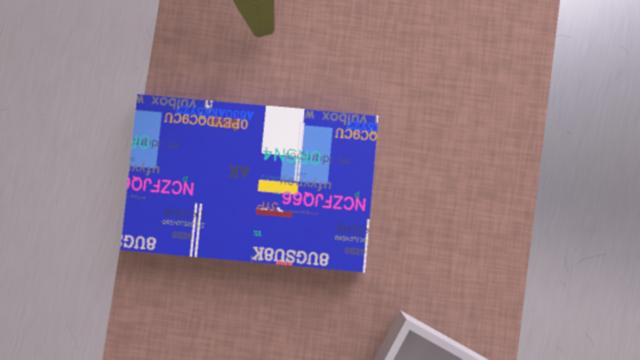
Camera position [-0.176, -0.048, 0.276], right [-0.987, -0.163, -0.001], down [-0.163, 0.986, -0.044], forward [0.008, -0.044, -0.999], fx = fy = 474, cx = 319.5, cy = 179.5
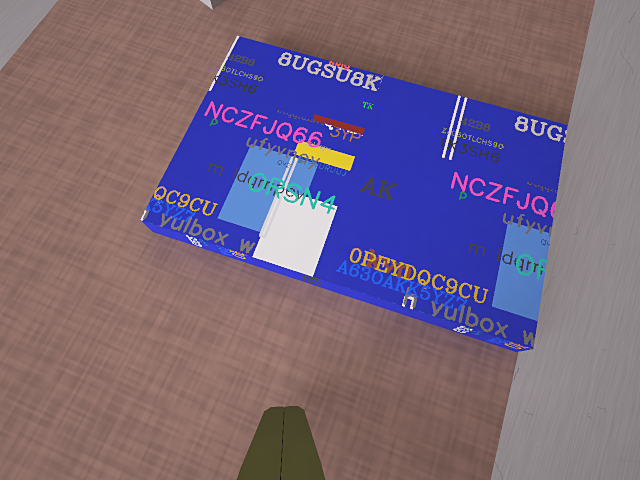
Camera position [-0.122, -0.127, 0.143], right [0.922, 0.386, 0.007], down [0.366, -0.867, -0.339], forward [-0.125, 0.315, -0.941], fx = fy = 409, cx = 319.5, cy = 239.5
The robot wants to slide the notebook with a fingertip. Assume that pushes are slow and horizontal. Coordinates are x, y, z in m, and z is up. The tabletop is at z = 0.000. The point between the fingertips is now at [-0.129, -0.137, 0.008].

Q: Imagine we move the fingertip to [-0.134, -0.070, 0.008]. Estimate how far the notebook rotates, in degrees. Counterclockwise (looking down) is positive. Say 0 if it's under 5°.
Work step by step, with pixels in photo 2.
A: The push goes from [284, 410] to [349, 218].
In photo 2, it goes mostly up.
The center of mass is at [362, 177].
The push's line passes through the center of mass.
Pushing up, through the center of mass, slides it with almost no turn.
Answer: 0

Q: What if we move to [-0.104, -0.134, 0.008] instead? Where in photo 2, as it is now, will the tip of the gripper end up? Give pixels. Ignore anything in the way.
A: [364, 433]

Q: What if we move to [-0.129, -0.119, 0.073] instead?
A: [300, 323]

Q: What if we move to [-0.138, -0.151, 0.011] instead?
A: [236, 445]

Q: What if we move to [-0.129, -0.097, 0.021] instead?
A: [335, 282]
